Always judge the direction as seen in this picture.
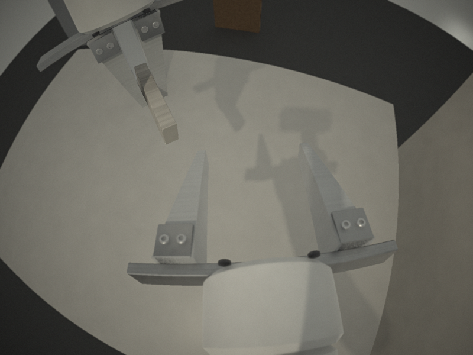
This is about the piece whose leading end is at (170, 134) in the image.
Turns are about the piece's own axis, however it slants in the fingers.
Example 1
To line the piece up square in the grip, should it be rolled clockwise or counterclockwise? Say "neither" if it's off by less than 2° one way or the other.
counterclockwise
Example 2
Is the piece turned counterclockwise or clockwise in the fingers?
clockwise
